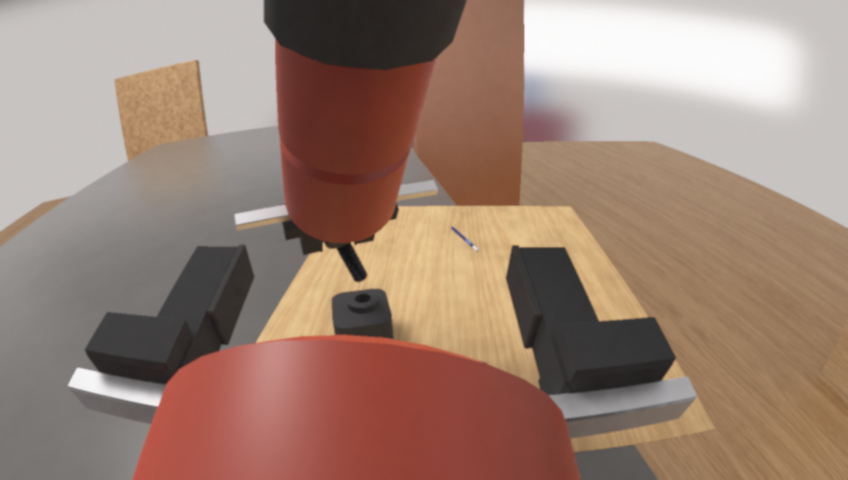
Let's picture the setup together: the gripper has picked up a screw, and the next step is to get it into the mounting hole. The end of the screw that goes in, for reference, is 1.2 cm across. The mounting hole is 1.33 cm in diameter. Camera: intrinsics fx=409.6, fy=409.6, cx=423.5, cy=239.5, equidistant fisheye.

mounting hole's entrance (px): x=362, y=298
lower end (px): x=360, y=277
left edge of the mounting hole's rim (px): x=354, y=299
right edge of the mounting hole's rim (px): x=371, y=297
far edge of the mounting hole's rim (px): x=362, y=293
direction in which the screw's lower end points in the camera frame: [0.30, 0.75, 0.59]
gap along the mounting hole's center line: 18.8 mm
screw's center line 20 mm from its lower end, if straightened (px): x=358, y=254
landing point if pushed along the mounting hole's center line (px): x=363, y=297
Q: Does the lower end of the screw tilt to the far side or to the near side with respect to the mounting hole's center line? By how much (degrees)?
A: 9 degrees to the far side
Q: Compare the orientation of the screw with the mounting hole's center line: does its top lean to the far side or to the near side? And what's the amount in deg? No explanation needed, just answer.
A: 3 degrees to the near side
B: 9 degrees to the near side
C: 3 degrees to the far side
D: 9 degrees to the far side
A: B
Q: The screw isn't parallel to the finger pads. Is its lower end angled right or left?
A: right
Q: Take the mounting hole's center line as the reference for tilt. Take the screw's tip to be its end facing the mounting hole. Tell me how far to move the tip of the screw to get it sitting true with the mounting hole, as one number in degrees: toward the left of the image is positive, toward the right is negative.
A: 18°
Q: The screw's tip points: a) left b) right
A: b
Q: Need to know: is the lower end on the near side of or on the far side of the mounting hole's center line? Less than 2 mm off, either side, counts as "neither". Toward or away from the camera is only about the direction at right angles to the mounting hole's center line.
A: neither
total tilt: 20 degrees
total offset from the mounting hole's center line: 0.6 mm
